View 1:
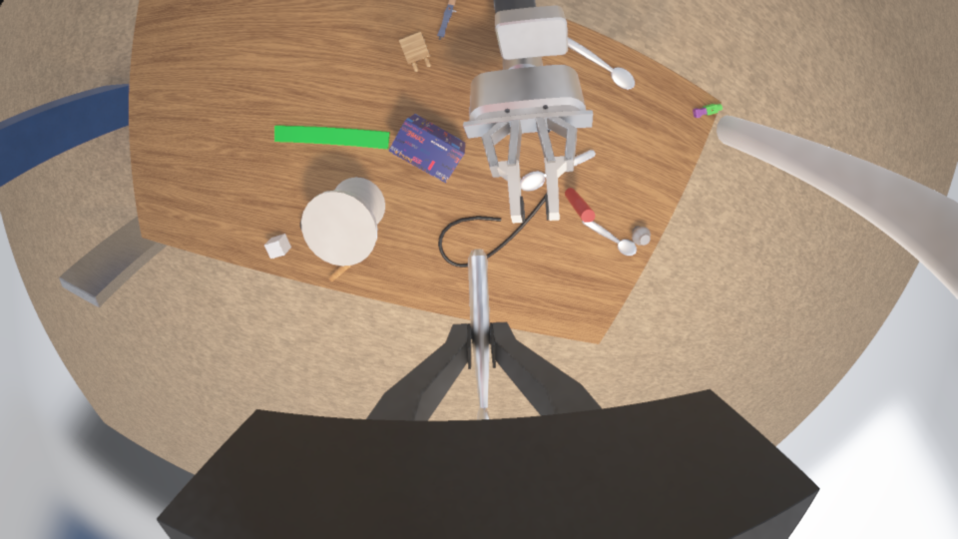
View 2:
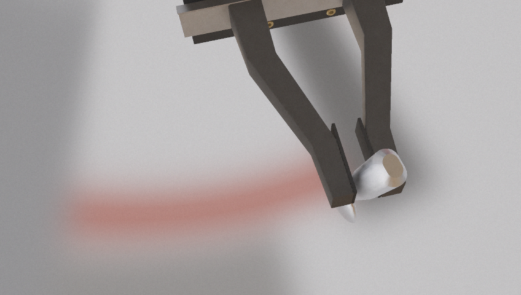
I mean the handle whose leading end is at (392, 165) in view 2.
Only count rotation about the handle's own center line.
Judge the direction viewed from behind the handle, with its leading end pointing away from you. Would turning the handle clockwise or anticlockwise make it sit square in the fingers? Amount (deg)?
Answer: anticlockwise, 15°
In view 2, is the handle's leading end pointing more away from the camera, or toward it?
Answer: toward
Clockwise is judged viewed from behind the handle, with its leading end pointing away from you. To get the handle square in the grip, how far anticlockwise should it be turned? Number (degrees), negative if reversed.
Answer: 15
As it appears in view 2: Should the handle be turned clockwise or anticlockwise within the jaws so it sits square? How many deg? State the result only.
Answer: clockwise, 15°
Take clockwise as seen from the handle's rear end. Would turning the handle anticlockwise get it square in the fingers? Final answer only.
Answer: yes
